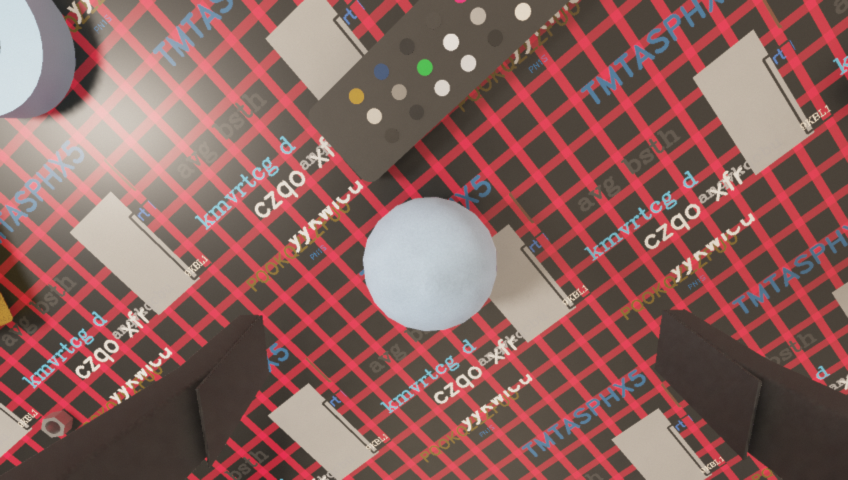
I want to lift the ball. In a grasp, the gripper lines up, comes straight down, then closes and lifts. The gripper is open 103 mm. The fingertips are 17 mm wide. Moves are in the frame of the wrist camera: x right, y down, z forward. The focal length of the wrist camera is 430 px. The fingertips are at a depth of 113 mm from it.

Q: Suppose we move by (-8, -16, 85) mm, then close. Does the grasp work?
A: Yes

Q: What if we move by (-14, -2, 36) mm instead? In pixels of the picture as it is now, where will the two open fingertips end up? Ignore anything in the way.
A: (264, 314) and (561, 310)

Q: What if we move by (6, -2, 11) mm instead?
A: (299, 328) and (656, 324)

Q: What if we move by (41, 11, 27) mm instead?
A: (422, 357) and (739, 353)

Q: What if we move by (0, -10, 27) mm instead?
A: (296, 294) and (613, 290)

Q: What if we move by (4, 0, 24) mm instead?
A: (306, 326) and (630, 322)

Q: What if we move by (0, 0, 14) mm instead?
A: (283, 333) and (633, 329)
